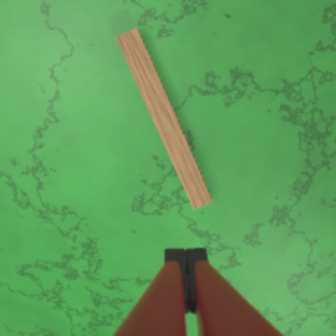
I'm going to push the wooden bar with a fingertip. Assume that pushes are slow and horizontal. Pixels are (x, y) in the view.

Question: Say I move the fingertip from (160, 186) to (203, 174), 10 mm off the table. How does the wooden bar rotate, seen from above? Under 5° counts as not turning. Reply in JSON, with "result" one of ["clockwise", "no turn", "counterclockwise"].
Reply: {"result": "counterclockwise"}
